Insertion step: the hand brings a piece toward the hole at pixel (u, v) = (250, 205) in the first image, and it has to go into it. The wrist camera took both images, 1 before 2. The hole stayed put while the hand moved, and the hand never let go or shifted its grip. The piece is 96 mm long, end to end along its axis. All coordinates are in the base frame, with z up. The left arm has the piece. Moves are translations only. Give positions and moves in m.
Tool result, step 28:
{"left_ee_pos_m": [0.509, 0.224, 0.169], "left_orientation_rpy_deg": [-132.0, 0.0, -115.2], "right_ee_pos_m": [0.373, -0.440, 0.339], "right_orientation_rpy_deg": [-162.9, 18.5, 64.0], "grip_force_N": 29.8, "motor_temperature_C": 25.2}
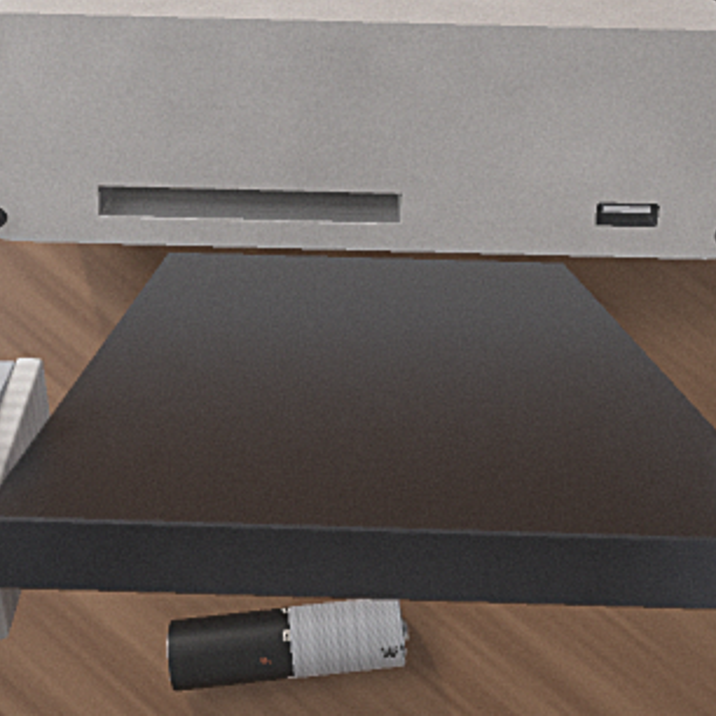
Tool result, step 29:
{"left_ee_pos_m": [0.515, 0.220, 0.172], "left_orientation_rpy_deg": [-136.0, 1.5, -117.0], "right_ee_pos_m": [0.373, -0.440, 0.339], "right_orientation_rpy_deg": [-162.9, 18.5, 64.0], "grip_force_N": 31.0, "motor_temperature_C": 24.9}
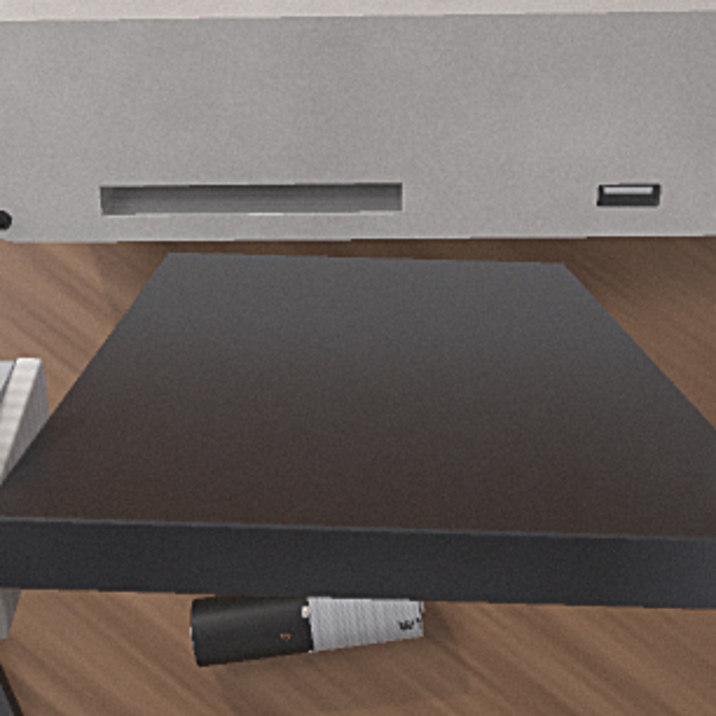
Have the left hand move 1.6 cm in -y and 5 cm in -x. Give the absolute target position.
[0.465, 0.204, 0.172]
